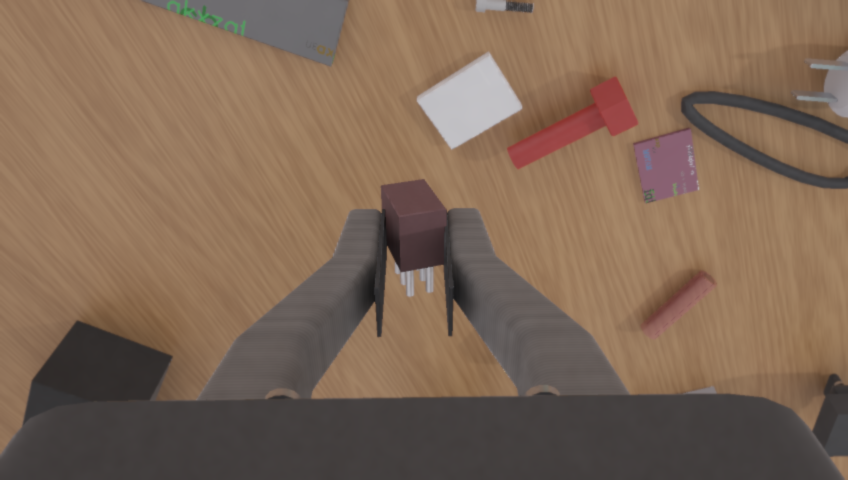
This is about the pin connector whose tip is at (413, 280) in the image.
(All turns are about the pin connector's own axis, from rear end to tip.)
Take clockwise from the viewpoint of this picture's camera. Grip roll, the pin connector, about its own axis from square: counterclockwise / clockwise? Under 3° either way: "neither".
Counterclockwise

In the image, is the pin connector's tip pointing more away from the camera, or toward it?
Away
